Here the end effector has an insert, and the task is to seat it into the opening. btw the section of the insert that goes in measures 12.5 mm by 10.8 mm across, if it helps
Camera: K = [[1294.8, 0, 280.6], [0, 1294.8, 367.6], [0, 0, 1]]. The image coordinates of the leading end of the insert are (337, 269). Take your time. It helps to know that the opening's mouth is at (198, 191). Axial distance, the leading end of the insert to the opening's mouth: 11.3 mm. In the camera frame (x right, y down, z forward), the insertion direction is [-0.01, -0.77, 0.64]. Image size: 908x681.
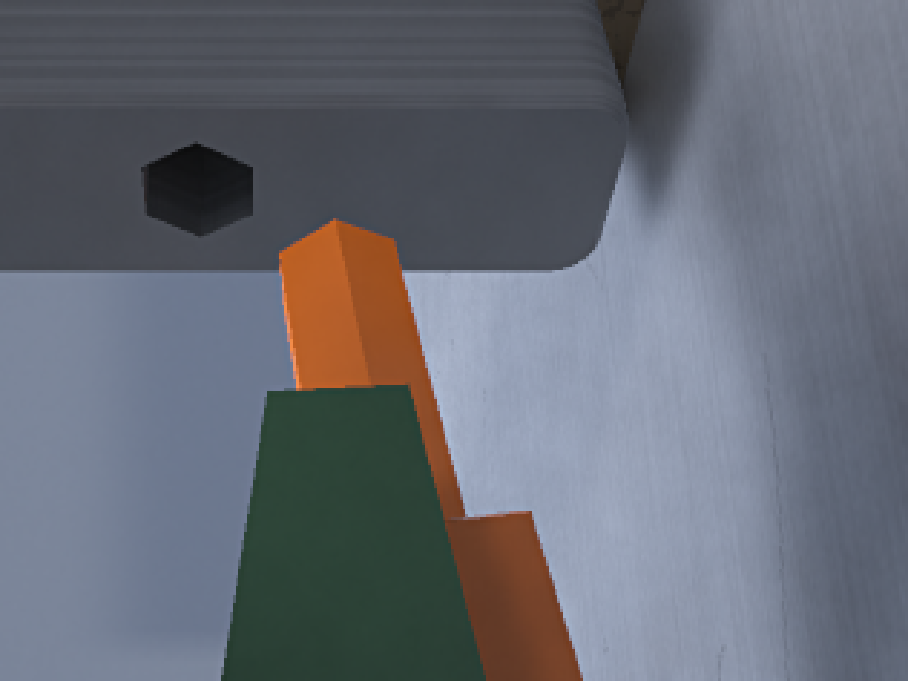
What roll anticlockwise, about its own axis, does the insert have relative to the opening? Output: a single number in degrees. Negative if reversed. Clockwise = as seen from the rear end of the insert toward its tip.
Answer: 4
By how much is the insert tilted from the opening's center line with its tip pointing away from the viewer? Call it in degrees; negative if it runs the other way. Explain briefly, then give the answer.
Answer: Tip at (337, 269)
10 mm back along its center line: (351, 339)
If it were straight, that would be at (341, 348)
The difference has a component of 8.4 px toward the viewer
At about 7.32 px/mm, that's 8.4 / 7.32 = 1.1 mm
Its rear end leans asin(1.1 / 10) = 6° that way, so its tip points away from the viewer
So: 6
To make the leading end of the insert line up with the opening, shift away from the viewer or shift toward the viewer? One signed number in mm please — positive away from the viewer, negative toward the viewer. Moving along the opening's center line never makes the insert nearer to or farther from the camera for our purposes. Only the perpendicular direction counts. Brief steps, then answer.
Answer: Tip at (337, 269), opening at (198, 191)
Gap along the axis ≈ 11.3 mm
Pushed straight in, it lands at (332, 188)
Its miss has a component of 2.1 px toward the viewer
Scale that way ≈ 7.41 px/mm
Offset = 2.1 / 7.41 = 0.3 mm
So: 0.3
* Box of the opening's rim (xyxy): [141, 145, 253, 234]
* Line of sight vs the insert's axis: 40 degrees
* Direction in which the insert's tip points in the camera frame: [-0.10, -0.68, 0.72]
